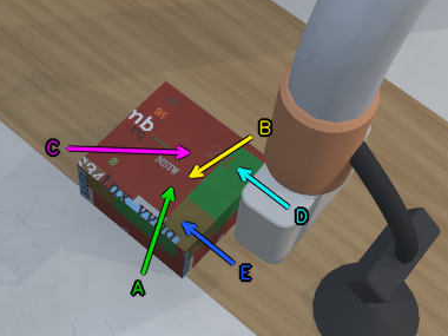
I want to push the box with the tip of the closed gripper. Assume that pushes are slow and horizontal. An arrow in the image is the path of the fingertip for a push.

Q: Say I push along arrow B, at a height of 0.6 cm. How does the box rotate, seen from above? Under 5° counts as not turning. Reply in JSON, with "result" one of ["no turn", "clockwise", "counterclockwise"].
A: {"result": "no turn"}
